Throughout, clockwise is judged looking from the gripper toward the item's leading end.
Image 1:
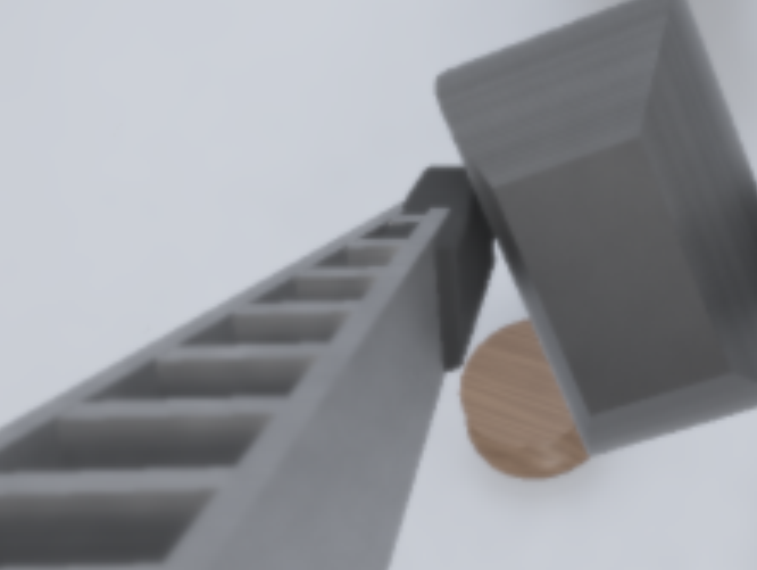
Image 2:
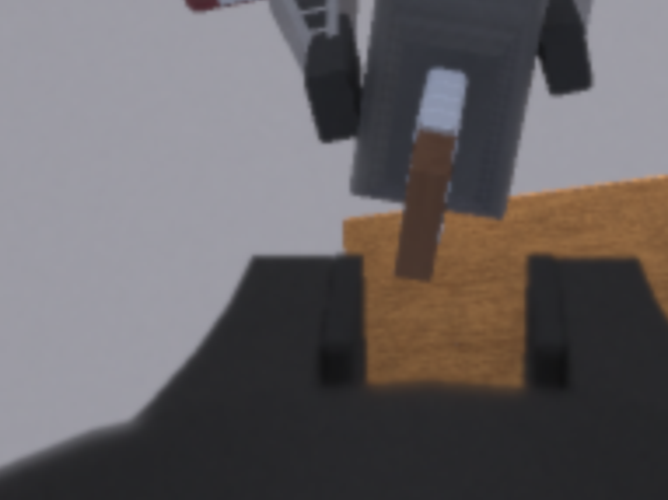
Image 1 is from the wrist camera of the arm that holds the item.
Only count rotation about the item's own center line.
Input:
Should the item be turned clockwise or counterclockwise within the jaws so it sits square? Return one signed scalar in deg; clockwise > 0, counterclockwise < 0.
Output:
20
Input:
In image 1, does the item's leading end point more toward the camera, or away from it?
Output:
Away
